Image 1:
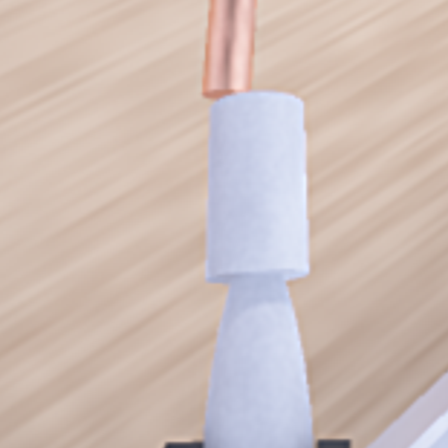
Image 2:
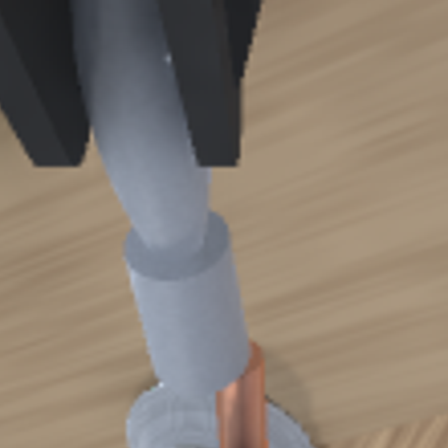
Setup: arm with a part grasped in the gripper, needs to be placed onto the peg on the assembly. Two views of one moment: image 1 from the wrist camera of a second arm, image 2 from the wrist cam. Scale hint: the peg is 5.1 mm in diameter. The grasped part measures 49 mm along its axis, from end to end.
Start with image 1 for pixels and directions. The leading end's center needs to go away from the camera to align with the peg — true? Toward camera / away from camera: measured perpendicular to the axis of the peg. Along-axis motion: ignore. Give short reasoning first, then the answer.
Image 1: leading end at [256, 104], peg at [226, 95]
Image 2: leading end at [202, 358], peg at [237, 356]
Let g be the gap along the axis, d the offset away from image 1's camera, and s the offset to the right in image 1
s ≈ 3.1 mm
In image 1 it looks 0.8 mm out along the axis: 0.98 g + 0.22 d = 0.8
In image 2 it looks 0.2 mm out along the axis: 0.69 g + 0.7 d + 0.16 s = 0.2
Solving: g = 1.2 mm, d = -1.6 mm
So: Yes

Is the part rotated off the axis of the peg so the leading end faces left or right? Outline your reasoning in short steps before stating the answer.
Leading end at [256, 104]
20 mm back along its center line: [257, 323]
If it were straight, that would be at [243, 325]
The difference has a component of 13.5 px right
At about 11.14 px/mm, that's 13.5 / 11.14 = 1.2 mm
Its tail end leans asin(1.2 / 20) = 3° that way, so its leading end points left
So: Left

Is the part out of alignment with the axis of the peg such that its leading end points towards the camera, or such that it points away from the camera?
Away

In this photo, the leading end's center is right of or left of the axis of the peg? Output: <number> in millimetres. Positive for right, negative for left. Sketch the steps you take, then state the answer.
Leading end at [256, 104], peg at [226, 95]
Gap along the axis ≈ 1.2 mm
Pushed straight on, it lands at [257, 92]
Its miss has a component of 30.8 px right
Scale that way ≈ 9.83 px/mm
Offset = 30.8 / 9.83 = 3.1 mm
So: 3.1
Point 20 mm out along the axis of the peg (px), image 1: [210, 310]
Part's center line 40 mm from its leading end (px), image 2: [128, 20]
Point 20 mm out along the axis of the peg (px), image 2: [227, 198]
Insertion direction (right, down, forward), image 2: [-0.01, 0.82, 0.58]
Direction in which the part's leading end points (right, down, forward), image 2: [0.05, 0.77, 0.64]
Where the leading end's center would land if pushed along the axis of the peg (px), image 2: [203, 367]

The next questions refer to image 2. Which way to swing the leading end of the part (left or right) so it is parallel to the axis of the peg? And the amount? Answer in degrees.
Left, 5 degrees

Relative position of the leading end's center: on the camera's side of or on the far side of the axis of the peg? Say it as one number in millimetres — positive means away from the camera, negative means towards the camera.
-0.9
